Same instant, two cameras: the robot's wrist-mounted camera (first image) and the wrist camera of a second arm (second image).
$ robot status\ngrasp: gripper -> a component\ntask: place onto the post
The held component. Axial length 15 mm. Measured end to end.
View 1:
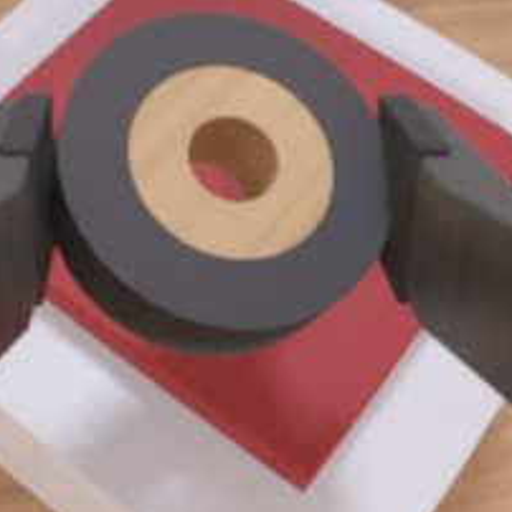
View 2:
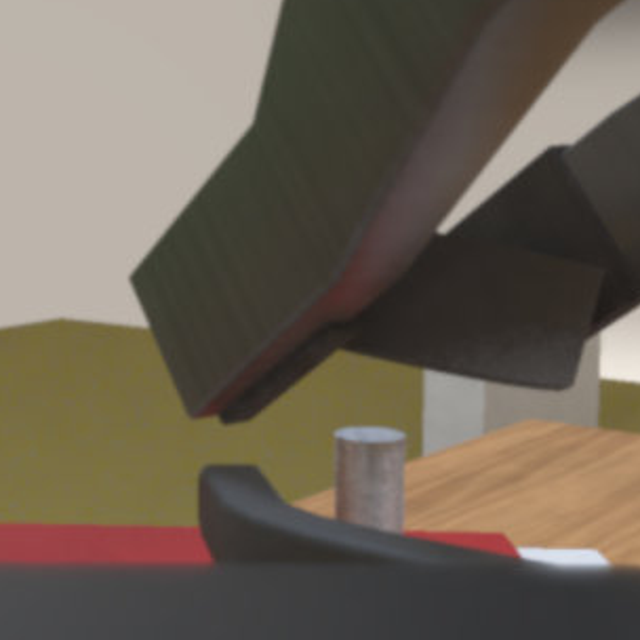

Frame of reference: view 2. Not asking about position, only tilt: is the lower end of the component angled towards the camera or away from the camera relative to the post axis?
towards

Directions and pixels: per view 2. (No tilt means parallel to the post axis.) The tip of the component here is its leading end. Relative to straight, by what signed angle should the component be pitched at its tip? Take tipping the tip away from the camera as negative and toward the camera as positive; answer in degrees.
-5.0°

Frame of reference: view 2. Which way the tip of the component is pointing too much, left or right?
It points too much to the left.

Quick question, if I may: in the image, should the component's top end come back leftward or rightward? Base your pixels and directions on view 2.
It should come back 12.6° leftward.

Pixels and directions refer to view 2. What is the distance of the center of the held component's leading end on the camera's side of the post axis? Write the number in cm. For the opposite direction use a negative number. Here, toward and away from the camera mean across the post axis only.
+2.0
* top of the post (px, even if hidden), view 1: (283, 176)
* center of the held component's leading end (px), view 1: (204, 201)
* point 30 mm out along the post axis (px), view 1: (307, 67)
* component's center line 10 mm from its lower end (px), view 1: (223, 173)
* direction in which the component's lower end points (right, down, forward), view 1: [-0.21, 0.41, 0.89]
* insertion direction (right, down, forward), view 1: [0.00, 0.51, 0.86]
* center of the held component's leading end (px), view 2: (373, 343)
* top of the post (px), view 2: (369, 434)
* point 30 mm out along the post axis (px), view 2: (372, 224)
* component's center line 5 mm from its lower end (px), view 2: (383, 305)
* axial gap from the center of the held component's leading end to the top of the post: 1.6 cm
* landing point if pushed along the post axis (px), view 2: (372, 470)
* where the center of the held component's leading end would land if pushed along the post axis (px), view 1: (199, 251)
